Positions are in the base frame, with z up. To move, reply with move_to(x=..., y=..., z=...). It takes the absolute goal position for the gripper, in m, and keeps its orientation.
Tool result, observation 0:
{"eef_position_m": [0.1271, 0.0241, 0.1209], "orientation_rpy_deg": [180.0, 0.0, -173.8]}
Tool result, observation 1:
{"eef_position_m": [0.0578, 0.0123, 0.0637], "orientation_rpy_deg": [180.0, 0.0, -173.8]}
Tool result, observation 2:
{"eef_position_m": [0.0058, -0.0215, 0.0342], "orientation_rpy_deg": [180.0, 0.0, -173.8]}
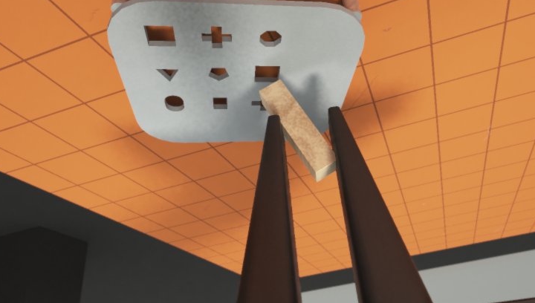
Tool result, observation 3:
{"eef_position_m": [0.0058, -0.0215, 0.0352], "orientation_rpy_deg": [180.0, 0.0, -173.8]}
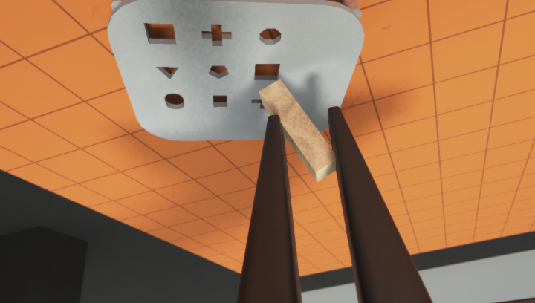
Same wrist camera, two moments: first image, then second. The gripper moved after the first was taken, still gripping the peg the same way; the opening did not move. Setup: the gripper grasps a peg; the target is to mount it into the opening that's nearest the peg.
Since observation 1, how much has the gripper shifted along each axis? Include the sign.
[-0.0520, -0.0338, -0.0285]

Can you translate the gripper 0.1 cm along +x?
move_to(x=0.0068, y=-0.0215, z=0.0352)
